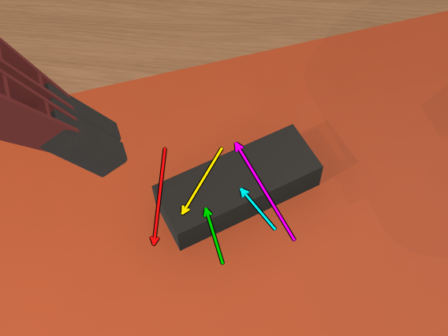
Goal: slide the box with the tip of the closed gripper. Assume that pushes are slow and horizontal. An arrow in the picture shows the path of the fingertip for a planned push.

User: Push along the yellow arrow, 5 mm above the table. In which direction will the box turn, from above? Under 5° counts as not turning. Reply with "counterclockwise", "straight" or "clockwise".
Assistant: counterclockwise
